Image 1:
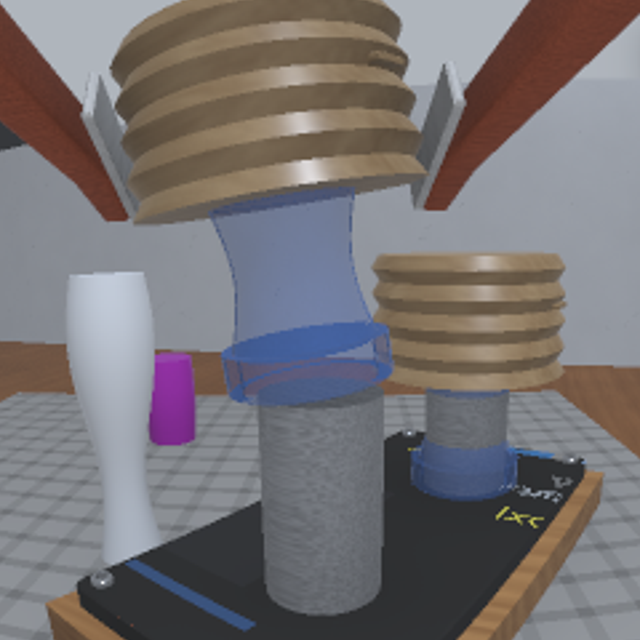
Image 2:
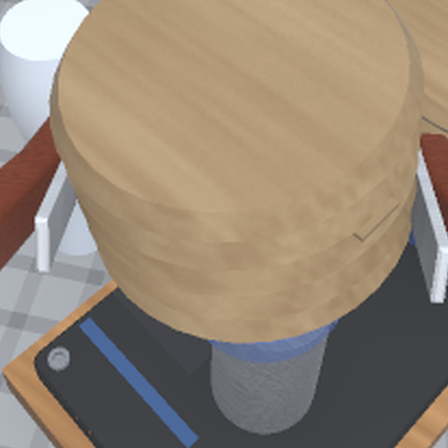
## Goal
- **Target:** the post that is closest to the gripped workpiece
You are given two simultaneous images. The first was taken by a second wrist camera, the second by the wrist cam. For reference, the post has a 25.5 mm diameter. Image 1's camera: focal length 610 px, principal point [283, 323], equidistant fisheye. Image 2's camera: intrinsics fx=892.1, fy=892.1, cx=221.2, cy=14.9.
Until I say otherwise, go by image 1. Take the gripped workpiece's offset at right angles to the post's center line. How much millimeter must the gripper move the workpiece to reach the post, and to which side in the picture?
2 mm to the right
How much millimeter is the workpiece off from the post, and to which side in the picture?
2 mm to the left
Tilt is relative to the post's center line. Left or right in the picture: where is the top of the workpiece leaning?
Left
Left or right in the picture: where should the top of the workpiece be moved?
Right
